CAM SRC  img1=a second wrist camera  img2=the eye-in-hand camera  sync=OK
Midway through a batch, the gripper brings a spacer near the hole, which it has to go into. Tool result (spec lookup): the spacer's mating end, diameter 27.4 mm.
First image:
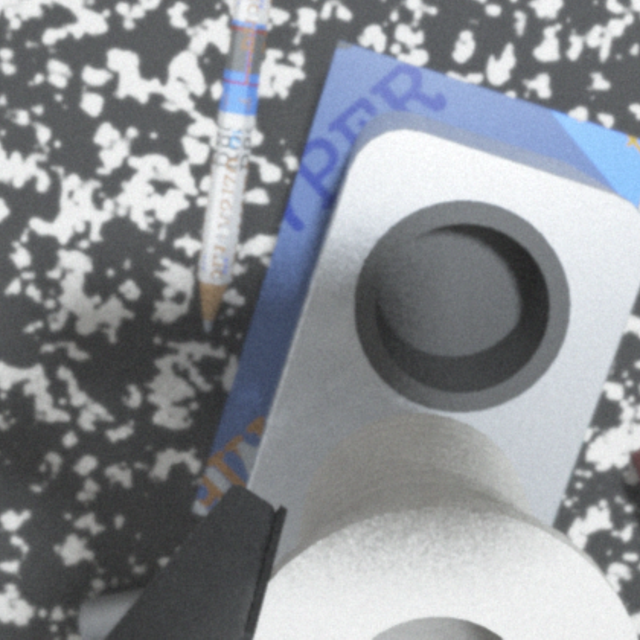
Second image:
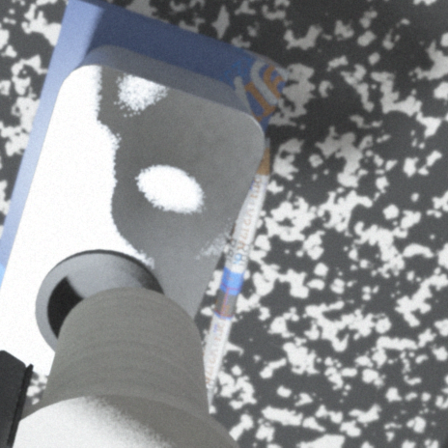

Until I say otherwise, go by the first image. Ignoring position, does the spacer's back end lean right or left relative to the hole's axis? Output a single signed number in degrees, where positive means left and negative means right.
-1
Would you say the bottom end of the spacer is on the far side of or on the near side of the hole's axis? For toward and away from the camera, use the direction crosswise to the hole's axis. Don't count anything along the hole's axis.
Far side
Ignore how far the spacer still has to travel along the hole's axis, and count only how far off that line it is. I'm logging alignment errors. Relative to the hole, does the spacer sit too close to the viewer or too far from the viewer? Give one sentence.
It sits too far from the viewer.
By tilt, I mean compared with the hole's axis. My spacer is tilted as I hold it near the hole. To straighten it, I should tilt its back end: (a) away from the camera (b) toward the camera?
a
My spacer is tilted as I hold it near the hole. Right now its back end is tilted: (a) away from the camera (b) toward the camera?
b
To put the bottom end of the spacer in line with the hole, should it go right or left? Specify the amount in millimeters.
Right, 12 mm
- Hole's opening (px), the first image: (463, 309)
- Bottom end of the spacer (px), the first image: (415, 521)
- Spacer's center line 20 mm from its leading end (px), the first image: (425, 620)
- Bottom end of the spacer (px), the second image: (129, 349)
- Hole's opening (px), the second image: (100, 314)
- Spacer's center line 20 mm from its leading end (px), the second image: (123, 431)
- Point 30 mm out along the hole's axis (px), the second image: (86, 394)
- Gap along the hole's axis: 36 mm
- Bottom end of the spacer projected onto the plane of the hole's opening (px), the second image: (136, 260)
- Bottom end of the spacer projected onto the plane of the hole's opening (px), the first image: (405, 404)
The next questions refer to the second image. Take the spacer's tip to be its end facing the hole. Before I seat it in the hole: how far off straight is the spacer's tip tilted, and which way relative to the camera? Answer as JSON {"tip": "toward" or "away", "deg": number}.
{"tip": "toward", "deg": 2}
